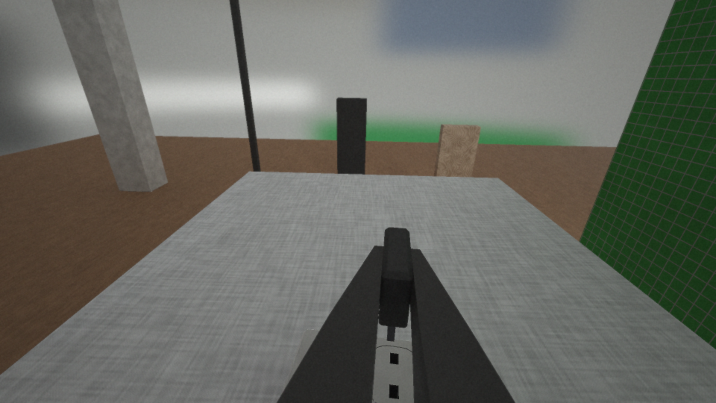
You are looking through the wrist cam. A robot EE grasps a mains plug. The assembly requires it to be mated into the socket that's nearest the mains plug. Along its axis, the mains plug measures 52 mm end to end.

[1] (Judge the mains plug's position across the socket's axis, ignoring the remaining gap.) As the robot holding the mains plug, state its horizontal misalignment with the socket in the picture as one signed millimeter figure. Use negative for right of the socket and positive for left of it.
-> +5.1 mm
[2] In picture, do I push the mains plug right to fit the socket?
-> Yes
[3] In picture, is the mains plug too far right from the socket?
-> No
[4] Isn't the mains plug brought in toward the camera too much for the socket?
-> No
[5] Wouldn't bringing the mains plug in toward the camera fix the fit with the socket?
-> Yes
